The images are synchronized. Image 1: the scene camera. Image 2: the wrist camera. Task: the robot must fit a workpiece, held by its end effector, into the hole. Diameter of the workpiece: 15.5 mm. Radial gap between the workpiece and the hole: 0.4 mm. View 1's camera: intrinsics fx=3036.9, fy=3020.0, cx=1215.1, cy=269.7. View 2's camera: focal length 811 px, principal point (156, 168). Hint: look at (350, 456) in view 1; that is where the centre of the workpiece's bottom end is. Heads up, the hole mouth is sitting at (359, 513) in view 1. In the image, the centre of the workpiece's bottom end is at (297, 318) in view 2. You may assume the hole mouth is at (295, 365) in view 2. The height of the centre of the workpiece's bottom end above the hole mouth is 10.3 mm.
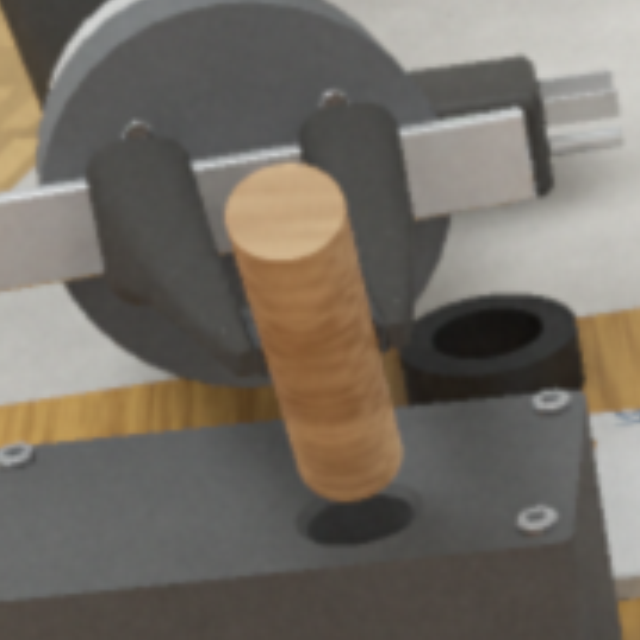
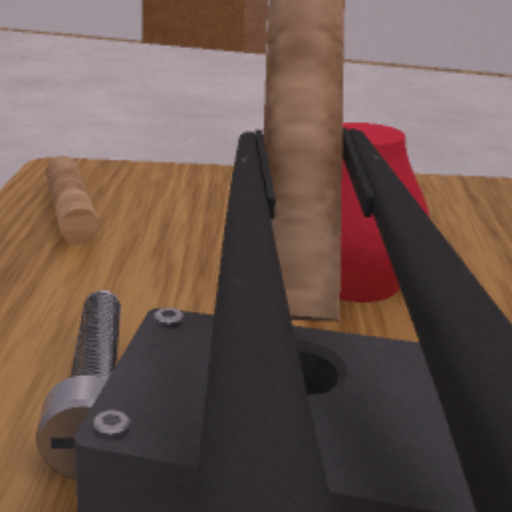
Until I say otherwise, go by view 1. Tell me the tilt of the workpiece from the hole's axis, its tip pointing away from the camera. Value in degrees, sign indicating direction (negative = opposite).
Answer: 32.0
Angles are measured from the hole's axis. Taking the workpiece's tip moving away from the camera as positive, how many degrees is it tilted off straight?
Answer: 32.0°
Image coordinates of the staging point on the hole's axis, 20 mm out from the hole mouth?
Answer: (337, 401)
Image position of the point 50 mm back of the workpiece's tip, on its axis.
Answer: (305, 286)
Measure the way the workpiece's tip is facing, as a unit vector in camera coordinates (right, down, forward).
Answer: [-0.11, 0.53, 0.84]
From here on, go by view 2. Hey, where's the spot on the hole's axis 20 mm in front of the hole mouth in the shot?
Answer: (301, 272)
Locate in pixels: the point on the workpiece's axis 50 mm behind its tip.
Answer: (304, 69)
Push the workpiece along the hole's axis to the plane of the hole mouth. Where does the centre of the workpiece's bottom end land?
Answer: (294, 365)
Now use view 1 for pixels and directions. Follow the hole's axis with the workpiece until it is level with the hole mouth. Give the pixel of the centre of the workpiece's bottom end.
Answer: (361, 513)
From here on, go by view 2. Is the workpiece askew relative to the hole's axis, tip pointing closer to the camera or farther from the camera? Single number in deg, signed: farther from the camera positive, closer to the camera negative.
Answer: -32.0
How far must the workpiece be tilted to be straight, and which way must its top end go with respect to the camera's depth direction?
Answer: 32.0 degrees, top end toward the camera
